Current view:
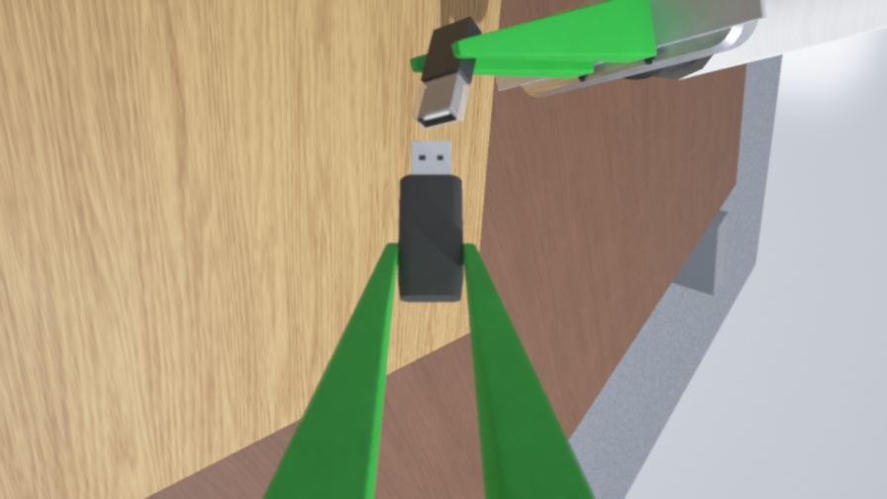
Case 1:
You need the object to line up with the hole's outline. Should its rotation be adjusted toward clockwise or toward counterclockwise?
It should be adjusted toward counterclockwise.

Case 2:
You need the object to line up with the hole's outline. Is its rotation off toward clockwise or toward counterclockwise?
It's off toward clockwise.

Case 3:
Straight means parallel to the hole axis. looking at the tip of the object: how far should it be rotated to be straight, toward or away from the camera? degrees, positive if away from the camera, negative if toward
+3°

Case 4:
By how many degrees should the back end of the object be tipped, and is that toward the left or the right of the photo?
11°, toward the left.
